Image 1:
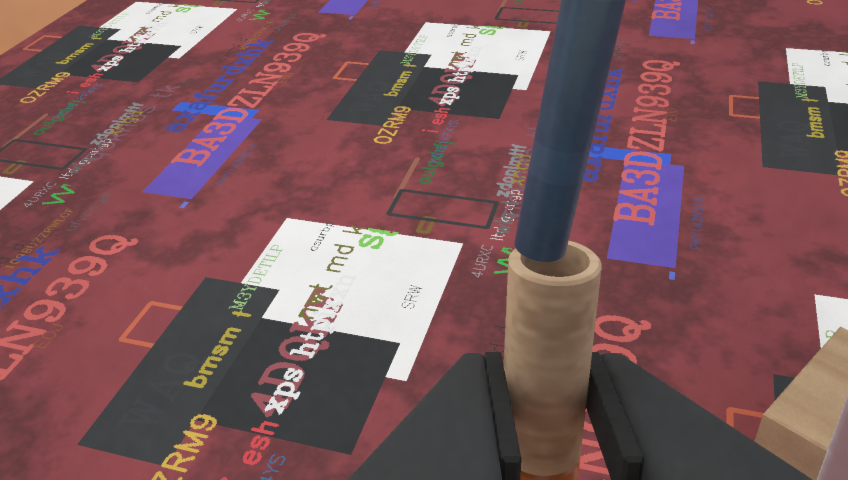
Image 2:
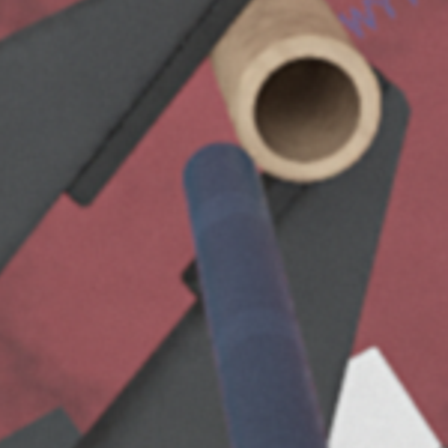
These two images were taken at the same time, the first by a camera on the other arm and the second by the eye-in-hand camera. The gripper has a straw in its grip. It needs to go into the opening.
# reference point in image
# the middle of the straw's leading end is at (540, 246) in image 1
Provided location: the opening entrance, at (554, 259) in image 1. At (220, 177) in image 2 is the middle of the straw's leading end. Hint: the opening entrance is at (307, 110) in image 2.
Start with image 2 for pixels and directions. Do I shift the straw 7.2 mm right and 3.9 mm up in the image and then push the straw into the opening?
Not yet. Swing the straw's rear end 8° up in the image, pivoting on its tip. Then make that move, and slide it straight in.
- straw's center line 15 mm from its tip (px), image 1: (565, 127)
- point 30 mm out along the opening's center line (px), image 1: (574, 15)
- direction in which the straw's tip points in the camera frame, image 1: [-0.09, 0.82, 0.57]
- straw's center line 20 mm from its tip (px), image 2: (244, 289)
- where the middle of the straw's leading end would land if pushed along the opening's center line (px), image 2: (214, 158)
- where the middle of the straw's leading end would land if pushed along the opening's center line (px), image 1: (537, 291)
